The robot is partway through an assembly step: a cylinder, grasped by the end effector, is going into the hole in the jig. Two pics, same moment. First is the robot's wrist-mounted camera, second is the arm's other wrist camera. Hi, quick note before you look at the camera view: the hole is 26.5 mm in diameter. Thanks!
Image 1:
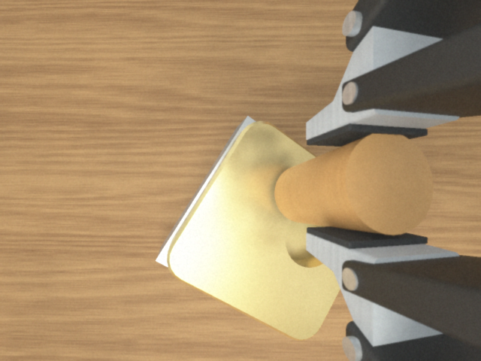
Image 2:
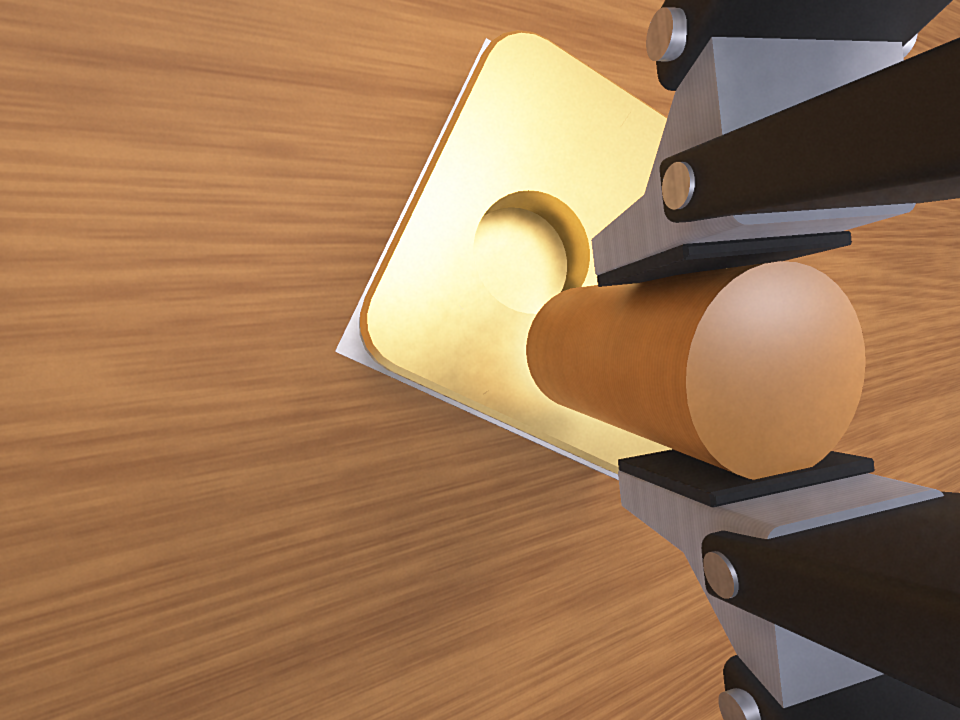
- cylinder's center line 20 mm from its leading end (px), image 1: (325, 190)
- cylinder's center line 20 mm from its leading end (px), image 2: (636, 355)
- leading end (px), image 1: (301, 193)
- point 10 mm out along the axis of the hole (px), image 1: (323, 244)
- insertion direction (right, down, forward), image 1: [-0.23, 0.00, 0.97]
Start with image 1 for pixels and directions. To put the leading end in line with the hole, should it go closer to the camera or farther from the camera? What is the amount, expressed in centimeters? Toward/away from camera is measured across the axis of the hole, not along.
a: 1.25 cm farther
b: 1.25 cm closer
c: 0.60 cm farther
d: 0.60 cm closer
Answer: a
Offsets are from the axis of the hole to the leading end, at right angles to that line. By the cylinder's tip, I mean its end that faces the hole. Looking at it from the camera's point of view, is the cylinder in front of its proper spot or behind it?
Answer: front
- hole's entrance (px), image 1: (311, 239)
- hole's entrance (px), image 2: (533, 252)
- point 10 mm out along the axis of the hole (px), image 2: (551, 241)
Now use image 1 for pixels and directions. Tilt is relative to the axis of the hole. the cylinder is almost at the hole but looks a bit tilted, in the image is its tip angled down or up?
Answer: its tip is angled down.
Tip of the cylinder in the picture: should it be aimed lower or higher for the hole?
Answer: higher
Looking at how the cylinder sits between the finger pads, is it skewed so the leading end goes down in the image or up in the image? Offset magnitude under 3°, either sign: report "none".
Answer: down
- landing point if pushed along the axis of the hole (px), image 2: (575, 349)
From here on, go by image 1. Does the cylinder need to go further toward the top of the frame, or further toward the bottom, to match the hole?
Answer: Further toward the bottom
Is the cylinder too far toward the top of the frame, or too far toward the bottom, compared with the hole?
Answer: Too far toward the top
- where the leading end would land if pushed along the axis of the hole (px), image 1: (297, 193)
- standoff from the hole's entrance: 0.40 cm
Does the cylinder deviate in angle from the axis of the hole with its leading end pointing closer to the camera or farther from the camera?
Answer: farther
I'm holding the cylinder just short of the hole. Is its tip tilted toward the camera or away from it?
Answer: Away from the camera.
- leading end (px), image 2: (583, 348)
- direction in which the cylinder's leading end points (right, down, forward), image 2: [-0.26, -0.09, 0.96]
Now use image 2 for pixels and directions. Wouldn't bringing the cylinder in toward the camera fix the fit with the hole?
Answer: Yes
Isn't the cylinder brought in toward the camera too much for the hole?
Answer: No
